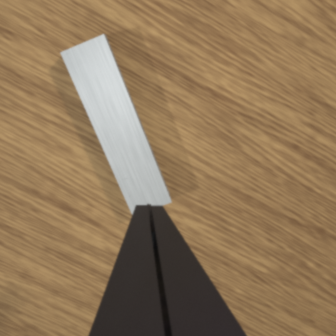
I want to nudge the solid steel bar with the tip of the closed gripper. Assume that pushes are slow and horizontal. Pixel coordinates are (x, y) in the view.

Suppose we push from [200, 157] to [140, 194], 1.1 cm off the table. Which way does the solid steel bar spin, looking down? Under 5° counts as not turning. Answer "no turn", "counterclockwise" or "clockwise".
clockwise
